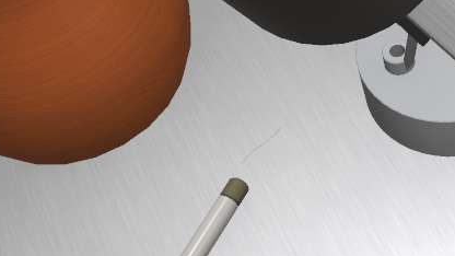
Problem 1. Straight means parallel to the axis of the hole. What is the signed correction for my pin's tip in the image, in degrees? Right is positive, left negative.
12.9°
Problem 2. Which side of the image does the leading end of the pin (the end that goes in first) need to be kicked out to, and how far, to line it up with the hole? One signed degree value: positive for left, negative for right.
-12.9°
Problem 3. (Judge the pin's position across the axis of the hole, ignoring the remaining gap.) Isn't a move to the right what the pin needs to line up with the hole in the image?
No
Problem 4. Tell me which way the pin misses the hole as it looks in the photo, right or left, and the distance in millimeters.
Right, 2.4 millimeters
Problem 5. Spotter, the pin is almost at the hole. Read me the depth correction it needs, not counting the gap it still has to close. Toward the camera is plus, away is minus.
-11.2 mm
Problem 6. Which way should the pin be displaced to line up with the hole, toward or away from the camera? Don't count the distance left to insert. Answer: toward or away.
away
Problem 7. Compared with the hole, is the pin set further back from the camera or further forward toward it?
Further forward
